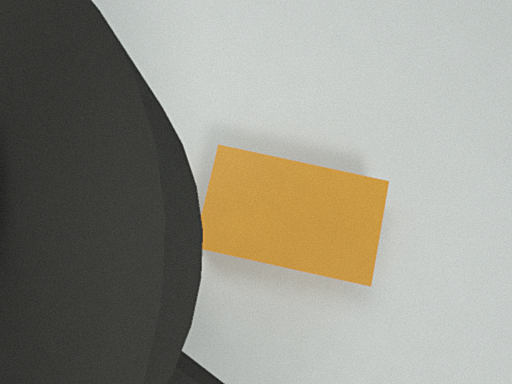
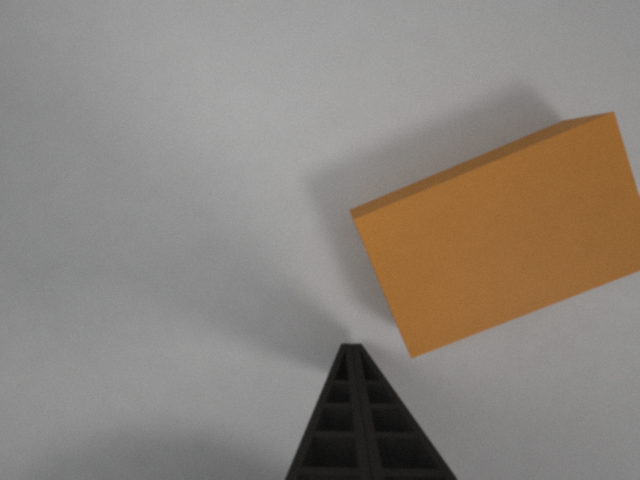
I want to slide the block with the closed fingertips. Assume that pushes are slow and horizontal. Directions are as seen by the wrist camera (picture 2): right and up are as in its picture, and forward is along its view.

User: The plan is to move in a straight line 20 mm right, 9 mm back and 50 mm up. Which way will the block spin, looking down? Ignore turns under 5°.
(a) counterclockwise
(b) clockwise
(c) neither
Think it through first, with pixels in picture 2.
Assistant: The push goes from (350, 365) to (411, 222).
In picture 2, it goes mostly up.
The center of mass is at (490, 234). Projected to the push's height, it's at (483, 230).
The push's line passes left of the center of mass.
Pushing up, left of the center of mass, turns it clockwise.
Answer: b
